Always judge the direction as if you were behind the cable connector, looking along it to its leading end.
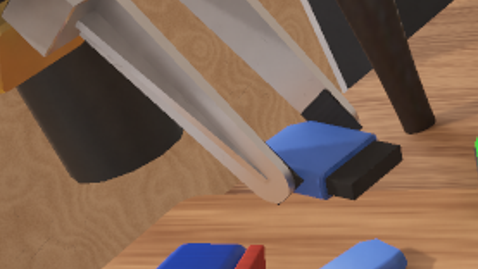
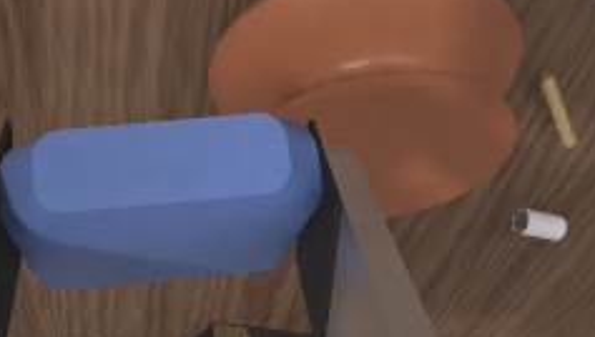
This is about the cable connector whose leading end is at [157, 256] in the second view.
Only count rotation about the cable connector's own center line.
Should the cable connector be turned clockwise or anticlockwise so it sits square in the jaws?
clockwise
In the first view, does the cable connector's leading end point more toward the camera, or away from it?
toward
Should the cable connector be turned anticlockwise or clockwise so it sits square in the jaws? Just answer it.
clockwise
